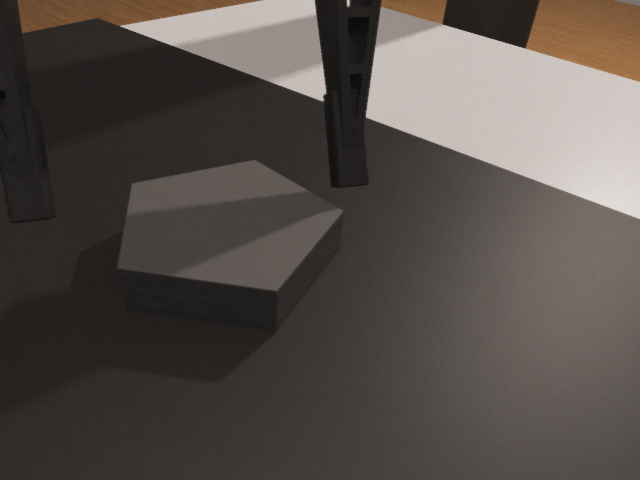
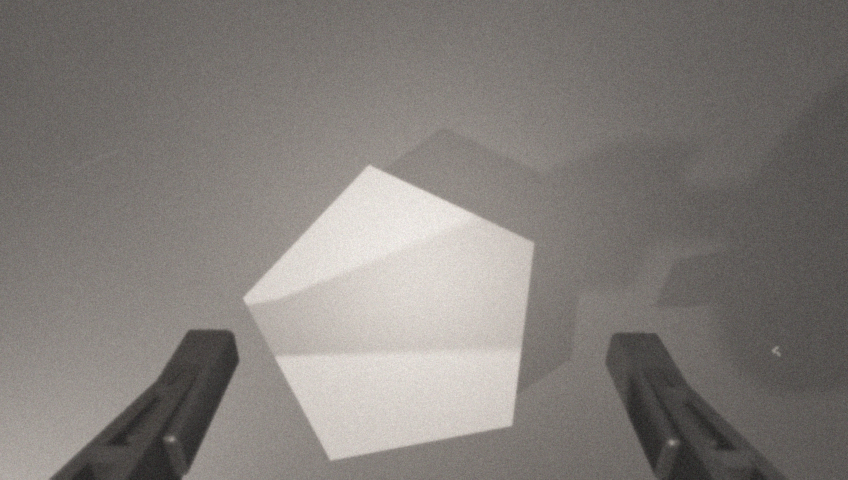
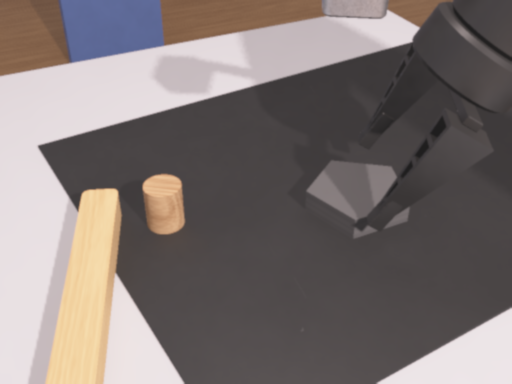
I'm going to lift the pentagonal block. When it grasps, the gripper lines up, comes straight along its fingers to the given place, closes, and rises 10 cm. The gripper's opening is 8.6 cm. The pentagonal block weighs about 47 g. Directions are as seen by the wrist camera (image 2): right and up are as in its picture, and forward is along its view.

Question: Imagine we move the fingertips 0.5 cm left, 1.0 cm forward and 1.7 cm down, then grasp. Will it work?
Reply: Yes.

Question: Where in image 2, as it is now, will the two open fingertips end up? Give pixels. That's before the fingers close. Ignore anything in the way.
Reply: [230, 406] and [571, 409]

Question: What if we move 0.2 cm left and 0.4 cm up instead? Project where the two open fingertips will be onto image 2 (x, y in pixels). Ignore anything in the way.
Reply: [229, 329] and [598, 332]

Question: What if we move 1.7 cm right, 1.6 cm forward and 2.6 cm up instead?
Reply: [322, 236] and [648, 238]

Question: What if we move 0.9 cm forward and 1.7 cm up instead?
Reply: [250, 270] and [593, 273]
